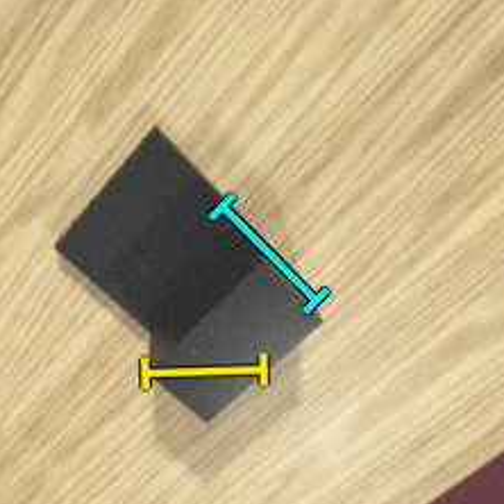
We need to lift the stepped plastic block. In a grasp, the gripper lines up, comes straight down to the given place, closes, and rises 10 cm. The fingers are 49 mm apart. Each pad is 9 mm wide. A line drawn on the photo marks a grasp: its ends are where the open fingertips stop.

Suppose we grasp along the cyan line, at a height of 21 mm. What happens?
It's held firmly, and lifts cleanly.
